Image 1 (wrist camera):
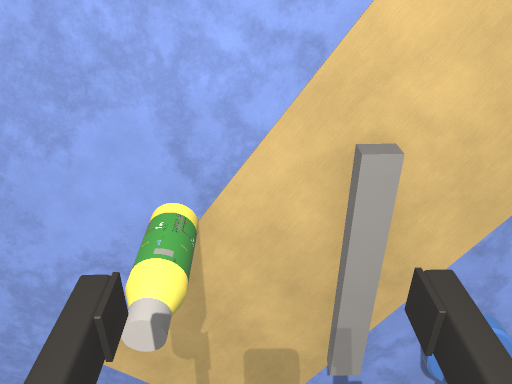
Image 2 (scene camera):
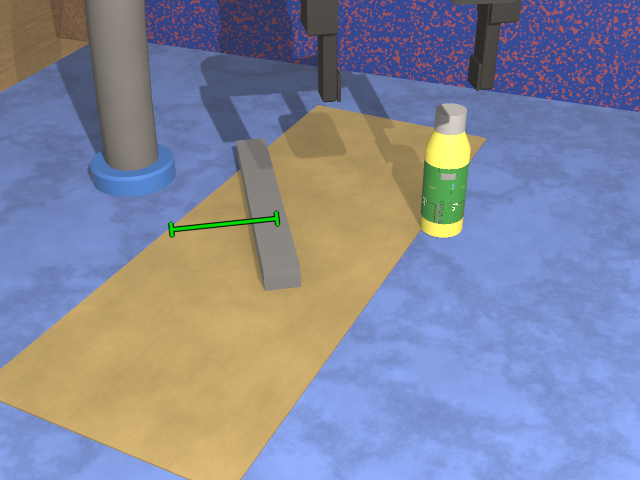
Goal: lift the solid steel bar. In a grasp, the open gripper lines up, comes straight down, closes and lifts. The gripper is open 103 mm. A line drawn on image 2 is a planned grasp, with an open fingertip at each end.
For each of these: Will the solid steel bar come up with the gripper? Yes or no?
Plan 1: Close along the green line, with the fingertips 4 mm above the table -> No
